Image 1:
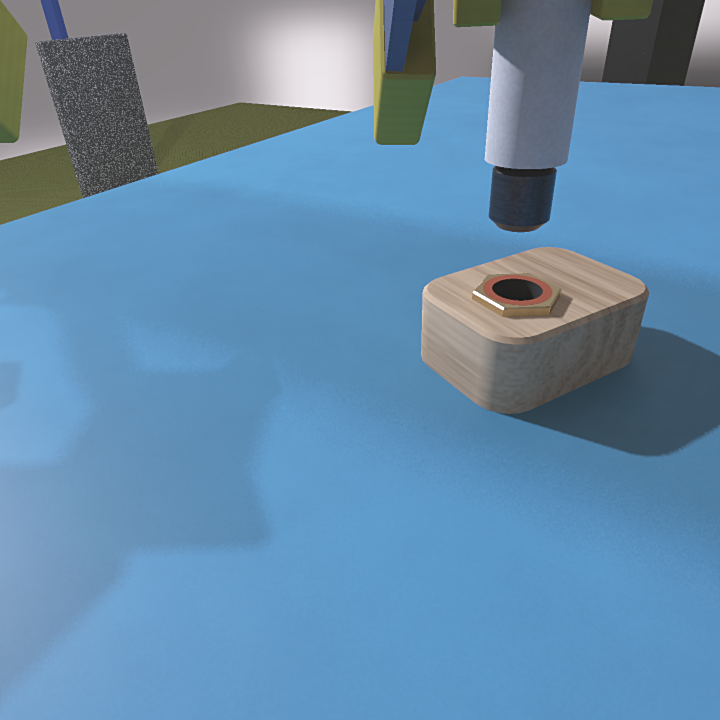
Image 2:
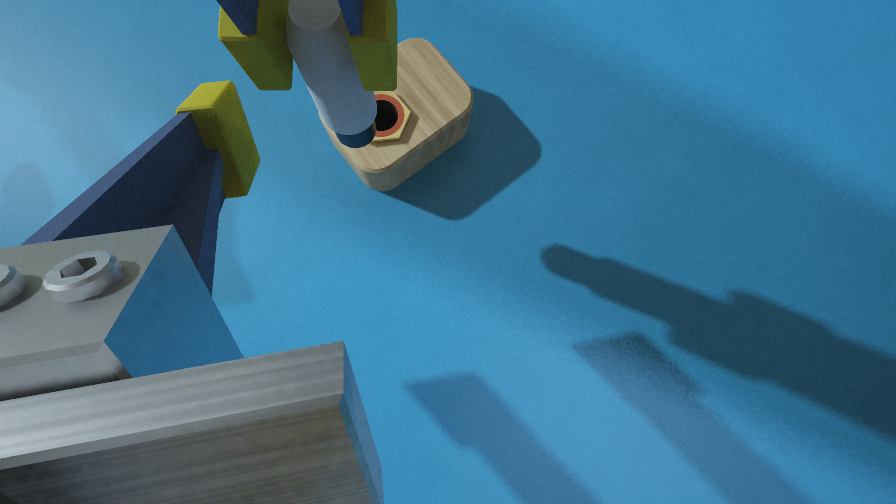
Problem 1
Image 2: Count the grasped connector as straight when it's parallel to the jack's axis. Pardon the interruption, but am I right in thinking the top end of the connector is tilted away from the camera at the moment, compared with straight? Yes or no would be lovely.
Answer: Yes
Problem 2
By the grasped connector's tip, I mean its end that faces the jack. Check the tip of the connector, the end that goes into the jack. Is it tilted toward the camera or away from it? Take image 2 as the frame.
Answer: Toward the camera
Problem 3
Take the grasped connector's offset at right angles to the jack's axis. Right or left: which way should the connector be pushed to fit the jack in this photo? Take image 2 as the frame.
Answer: It should be pushed to the right.
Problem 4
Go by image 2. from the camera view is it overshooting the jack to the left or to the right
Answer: to the left
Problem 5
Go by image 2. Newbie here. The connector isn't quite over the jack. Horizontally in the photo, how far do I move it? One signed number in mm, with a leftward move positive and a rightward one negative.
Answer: -9.9 mm
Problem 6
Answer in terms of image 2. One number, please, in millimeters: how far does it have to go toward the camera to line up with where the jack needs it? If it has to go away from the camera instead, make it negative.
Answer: -18.1 mm
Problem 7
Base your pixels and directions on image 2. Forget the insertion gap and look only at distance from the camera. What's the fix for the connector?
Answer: Move it away from the camera.
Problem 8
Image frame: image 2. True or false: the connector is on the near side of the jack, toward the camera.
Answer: True
